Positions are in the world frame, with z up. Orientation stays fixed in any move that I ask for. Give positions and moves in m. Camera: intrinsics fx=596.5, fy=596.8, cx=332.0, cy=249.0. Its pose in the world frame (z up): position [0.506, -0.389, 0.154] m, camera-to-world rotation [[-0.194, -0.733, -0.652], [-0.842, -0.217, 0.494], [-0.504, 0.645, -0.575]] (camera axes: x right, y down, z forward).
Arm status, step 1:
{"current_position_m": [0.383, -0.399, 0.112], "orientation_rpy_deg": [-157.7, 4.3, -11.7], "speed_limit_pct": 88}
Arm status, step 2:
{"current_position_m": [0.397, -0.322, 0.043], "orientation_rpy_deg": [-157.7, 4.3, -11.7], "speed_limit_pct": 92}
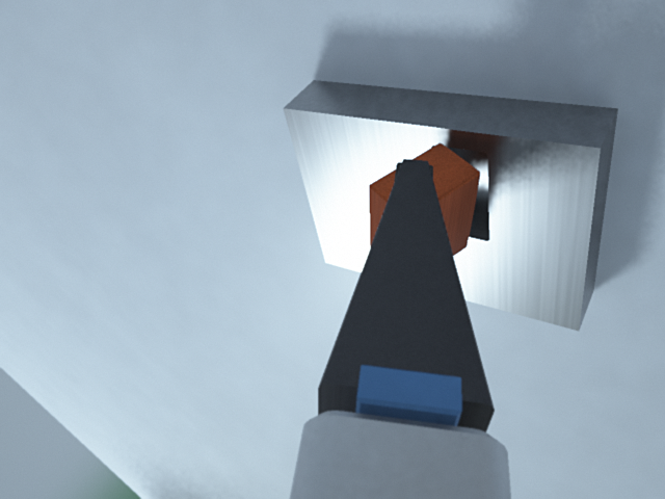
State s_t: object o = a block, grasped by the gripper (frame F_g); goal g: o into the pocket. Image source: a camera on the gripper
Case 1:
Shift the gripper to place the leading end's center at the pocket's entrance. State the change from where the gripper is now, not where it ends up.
[-0.003, 0.000, -0.004]
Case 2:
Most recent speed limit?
92%
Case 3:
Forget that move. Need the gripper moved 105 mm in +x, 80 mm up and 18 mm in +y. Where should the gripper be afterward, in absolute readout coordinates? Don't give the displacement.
[0.502, -0.304, 0.123]
